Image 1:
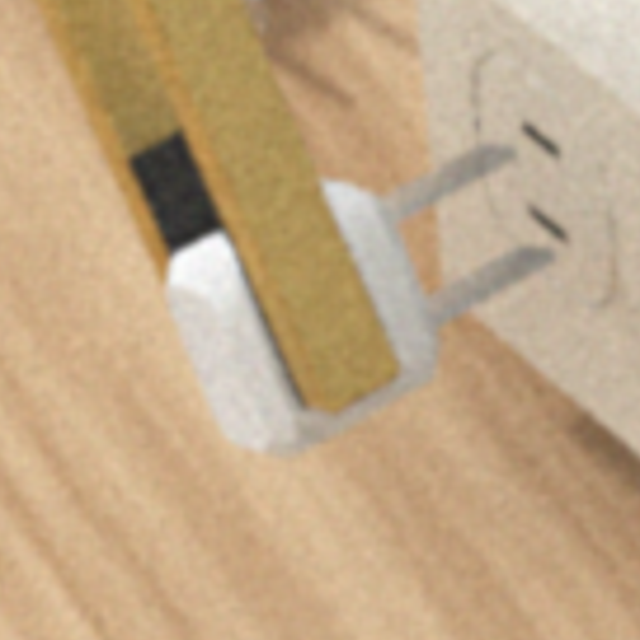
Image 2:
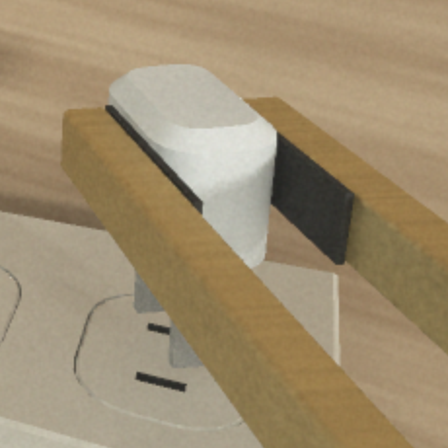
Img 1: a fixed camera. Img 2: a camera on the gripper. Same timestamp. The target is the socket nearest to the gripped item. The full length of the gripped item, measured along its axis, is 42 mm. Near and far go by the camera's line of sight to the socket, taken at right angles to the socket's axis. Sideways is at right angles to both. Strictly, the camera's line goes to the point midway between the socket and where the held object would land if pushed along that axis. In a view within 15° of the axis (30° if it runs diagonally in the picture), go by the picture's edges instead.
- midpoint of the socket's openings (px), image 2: [165, 355]
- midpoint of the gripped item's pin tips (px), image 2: [172, 337]
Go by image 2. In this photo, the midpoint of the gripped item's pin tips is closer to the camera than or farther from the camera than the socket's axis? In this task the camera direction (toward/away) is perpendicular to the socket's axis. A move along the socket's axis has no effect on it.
farther
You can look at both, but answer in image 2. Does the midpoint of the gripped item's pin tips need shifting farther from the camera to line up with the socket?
no
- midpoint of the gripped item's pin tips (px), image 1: [522, 200]
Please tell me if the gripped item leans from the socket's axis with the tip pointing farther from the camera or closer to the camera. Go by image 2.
farther
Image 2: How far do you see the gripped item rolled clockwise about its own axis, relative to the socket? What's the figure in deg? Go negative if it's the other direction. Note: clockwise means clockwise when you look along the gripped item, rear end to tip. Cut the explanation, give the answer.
-30
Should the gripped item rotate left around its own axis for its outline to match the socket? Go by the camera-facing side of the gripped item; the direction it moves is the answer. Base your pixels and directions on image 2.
yes
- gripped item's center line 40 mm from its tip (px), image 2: [188, 105]
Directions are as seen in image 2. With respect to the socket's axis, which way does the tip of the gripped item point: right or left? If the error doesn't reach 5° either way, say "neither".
neither
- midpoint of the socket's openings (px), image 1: [544, 182]
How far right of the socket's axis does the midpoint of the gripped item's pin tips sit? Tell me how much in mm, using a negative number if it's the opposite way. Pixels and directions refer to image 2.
+0.8
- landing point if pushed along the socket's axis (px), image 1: [541, 189]
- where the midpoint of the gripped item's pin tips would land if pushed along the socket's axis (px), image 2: [172, 350]
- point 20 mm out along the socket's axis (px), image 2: [172, 244]
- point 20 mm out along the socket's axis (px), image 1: [400, 265]
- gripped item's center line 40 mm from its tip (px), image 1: [229, 360]
